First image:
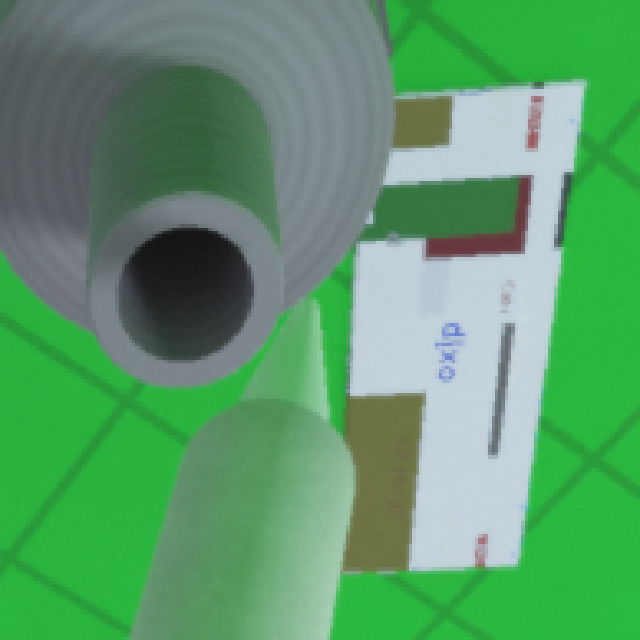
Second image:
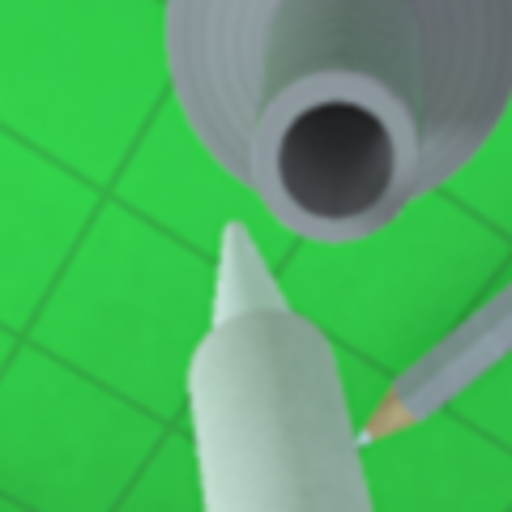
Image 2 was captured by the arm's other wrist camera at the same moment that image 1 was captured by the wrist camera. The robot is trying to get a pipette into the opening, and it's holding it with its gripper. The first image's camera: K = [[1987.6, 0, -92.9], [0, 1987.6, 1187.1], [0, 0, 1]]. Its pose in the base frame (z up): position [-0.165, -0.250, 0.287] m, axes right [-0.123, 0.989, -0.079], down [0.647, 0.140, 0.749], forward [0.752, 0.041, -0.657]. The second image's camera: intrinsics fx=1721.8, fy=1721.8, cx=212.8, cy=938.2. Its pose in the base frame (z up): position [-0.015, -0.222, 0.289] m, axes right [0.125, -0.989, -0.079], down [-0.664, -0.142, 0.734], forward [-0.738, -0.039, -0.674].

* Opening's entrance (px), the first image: [184, 295]
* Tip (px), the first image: [306, 308]
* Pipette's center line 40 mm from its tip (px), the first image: [245, 571]
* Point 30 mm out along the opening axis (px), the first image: [189, 475]
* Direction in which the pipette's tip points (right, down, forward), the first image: [0.23, -0.73, 0.64]
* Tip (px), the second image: [234, 231]
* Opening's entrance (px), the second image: [336, 161]
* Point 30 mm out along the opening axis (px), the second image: [325, 308]
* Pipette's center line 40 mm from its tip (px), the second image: [276, 452]
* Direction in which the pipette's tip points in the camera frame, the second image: [-0.08, -0.73, 0.68]
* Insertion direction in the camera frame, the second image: [0.08, -0.73, 0.67]
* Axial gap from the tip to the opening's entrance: 8.9 mm
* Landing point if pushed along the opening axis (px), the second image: [240, 191]
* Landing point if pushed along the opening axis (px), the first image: [301, 260]

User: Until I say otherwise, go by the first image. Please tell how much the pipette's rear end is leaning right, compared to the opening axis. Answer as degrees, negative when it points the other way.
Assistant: -9

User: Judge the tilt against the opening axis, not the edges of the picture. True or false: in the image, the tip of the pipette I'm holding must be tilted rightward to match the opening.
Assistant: False

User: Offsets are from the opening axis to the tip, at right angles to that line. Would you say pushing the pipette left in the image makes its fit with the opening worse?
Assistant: No

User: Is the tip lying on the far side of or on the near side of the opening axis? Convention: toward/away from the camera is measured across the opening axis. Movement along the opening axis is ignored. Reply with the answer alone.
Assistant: Near side

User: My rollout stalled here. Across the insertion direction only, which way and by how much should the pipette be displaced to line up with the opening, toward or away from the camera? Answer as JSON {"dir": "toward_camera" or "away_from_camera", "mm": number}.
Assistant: {"dir": "away_from_camera", "mm": 1.4}

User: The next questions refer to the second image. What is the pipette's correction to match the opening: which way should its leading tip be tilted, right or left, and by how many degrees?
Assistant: Right, 9 degrees
